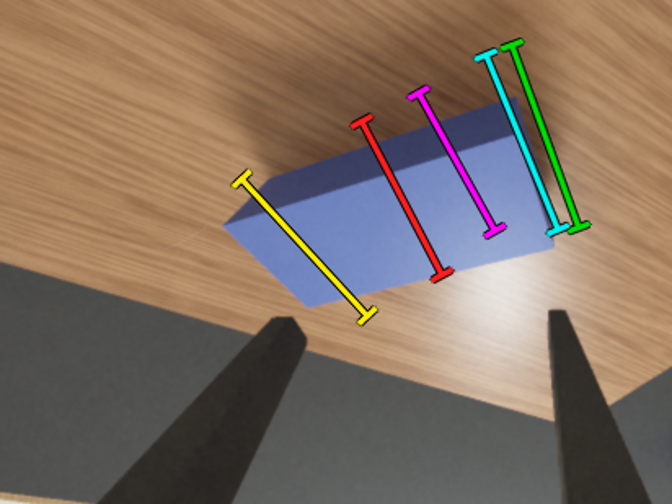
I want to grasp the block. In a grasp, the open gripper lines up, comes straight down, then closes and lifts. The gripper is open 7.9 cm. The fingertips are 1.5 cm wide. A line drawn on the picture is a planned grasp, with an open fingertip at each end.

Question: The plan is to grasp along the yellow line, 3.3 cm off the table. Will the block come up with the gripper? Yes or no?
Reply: Yes
